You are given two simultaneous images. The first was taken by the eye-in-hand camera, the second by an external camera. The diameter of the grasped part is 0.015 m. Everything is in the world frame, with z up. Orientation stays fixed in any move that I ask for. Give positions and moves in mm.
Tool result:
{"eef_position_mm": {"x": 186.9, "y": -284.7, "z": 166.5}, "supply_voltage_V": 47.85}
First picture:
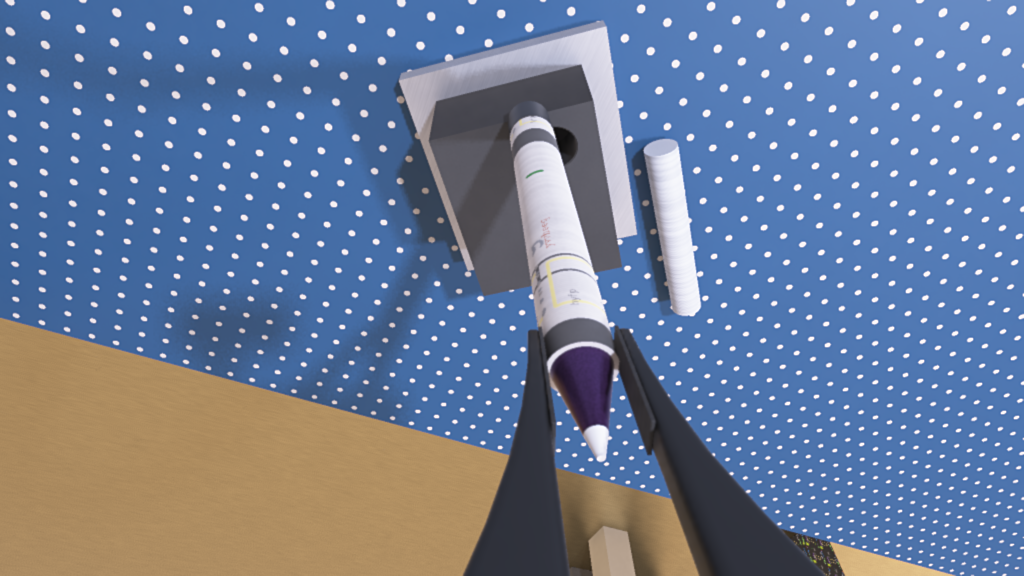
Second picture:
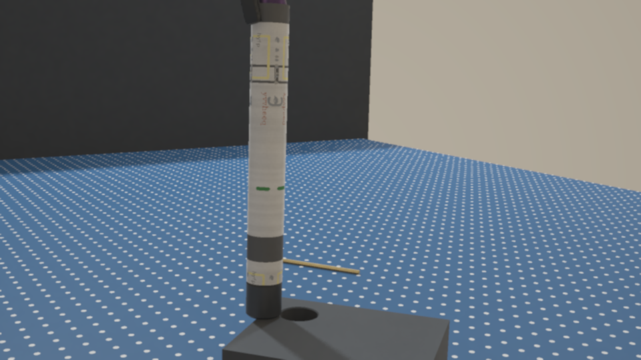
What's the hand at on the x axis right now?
186.9

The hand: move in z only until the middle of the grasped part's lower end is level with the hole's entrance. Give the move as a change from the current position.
{"x": 0.0, "y": 0.0, "z": -0.4}
